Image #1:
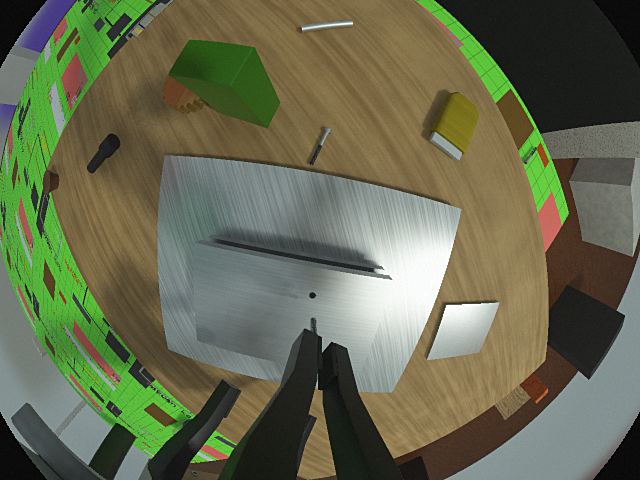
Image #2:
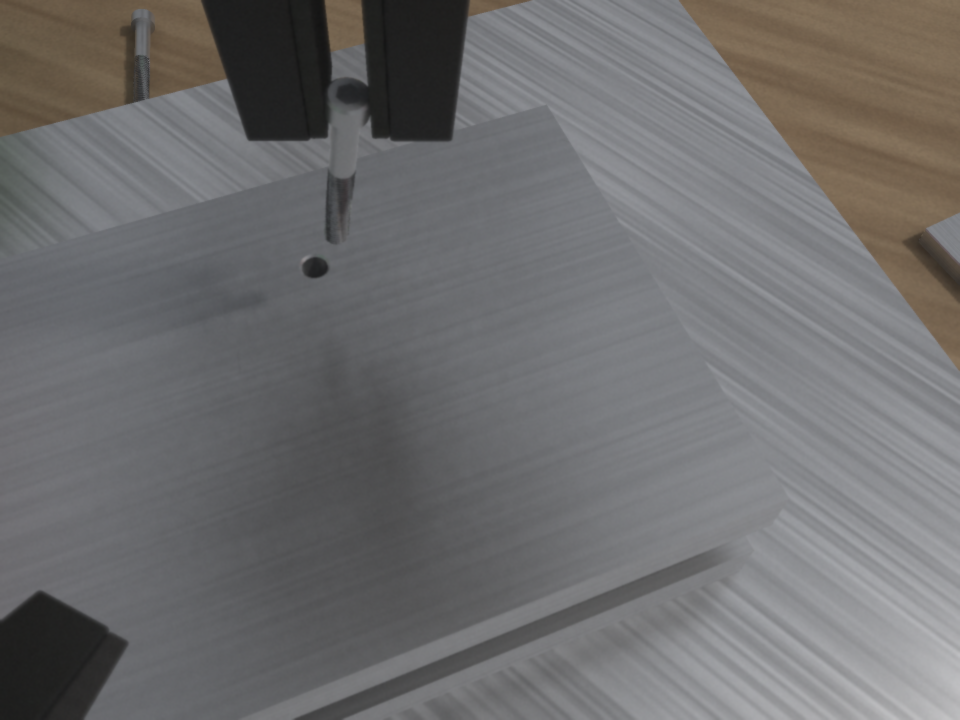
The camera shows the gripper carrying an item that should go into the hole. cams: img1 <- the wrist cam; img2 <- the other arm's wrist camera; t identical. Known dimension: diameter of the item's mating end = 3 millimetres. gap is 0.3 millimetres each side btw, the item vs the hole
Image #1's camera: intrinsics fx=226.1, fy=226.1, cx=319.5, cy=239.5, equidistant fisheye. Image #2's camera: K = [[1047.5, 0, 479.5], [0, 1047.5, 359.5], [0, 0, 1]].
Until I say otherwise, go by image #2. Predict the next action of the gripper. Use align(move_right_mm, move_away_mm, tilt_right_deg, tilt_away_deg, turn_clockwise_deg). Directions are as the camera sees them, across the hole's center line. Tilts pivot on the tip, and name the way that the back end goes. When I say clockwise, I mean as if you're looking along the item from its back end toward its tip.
align(-3.3, 6.1, -6, 8, 0)
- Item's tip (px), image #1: x=313, y=319
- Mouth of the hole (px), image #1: x=312, y=295
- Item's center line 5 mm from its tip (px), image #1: x=313, y=326
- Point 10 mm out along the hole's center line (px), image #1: x=311, y=304
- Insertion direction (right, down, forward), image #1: [0.00, -0.21, 0.98]
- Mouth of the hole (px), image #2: x=314, y=266
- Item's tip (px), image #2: x=336, y=235
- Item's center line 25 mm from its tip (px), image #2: x=347, y=104
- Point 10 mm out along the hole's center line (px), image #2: x=306, y=218
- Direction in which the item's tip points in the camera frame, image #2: [-0.17, 0.41, 0.89]
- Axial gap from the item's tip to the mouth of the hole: 13.4 mm
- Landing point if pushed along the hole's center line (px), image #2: x=344, y=299
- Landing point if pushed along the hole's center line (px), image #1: x=313, y=306
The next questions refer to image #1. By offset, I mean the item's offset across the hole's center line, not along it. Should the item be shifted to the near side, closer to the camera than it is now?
Yes
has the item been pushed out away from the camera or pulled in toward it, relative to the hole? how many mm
pushed out away from the camera, 6.8 mm
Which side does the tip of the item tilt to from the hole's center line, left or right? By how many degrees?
Left, 3°
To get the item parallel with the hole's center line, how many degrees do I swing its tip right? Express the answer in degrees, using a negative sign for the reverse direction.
3
